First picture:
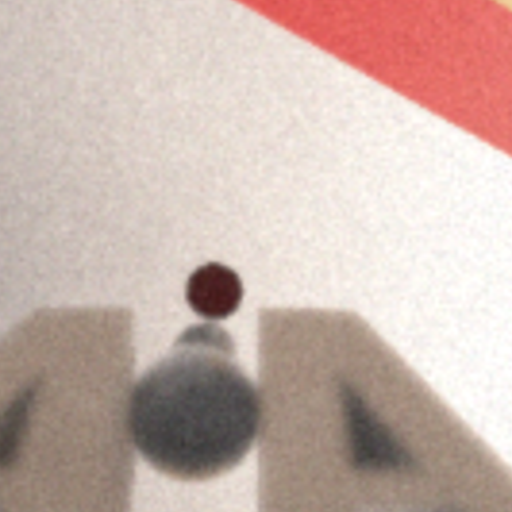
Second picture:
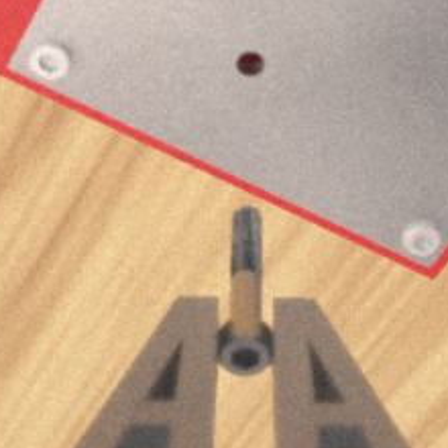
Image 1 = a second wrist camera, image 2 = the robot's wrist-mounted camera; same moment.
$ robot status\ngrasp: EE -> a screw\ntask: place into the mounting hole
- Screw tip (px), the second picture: (246,217)
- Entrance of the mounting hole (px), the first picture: (214,291)
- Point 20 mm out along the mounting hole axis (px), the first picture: (209,317)
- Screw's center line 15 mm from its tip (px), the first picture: (199,389)
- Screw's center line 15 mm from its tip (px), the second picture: (246,296)
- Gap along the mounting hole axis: 41.1 mm
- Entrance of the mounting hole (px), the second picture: (250,64)
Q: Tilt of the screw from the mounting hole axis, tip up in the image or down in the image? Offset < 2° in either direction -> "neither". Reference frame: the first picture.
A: neither
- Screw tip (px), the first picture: (206,354)
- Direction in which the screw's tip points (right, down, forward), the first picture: [0.00, -0.14, 0.99]
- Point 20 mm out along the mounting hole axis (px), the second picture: (249,129)
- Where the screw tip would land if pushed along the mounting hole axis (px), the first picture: (216,292)
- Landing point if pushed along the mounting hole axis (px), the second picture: (249,63)
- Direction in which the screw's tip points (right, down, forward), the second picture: [-0.01, -0.45, 0.89]
